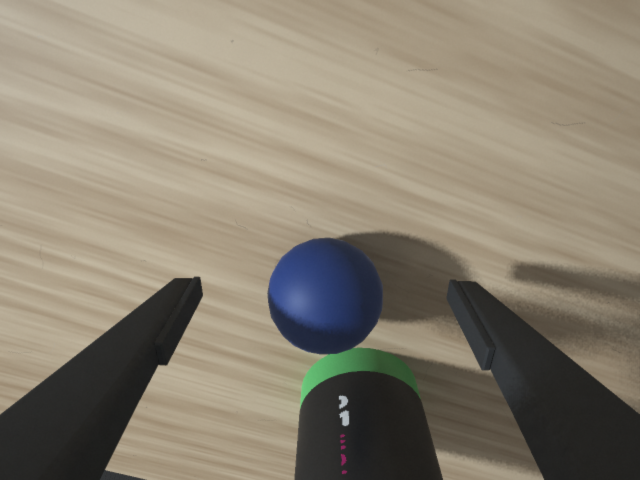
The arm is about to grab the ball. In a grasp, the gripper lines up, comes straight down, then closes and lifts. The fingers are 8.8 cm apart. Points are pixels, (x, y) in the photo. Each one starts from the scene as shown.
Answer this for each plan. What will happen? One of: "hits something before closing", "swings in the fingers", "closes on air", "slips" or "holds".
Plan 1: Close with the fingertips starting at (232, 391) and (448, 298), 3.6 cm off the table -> slips
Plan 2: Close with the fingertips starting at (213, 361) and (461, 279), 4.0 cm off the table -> slips
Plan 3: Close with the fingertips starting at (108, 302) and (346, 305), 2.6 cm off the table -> hits something before closing
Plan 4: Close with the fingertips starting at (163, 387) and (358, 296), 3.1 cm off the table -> hits something before closing
